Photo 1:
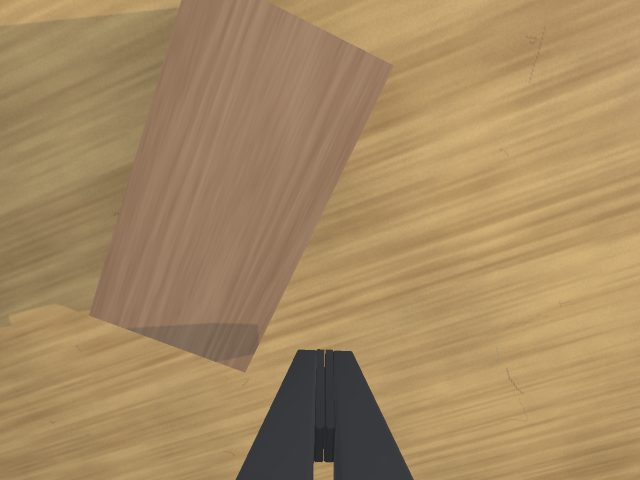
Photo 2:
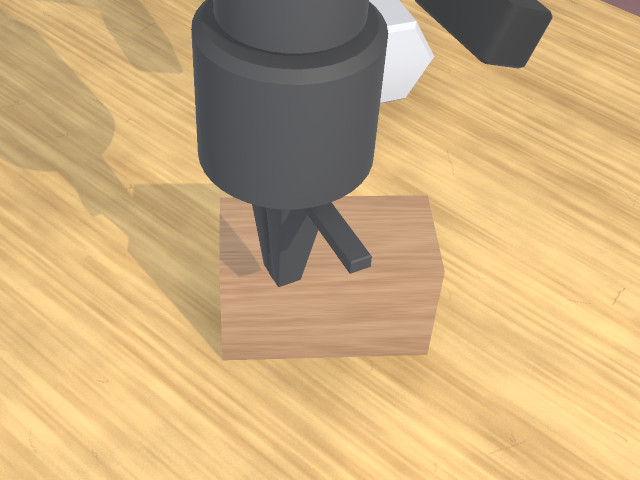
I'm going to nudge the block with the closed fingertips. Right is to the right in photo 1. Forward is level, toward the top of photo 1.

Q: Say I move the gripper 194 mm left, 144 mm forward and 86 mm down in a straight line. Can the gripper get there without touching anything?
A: No.
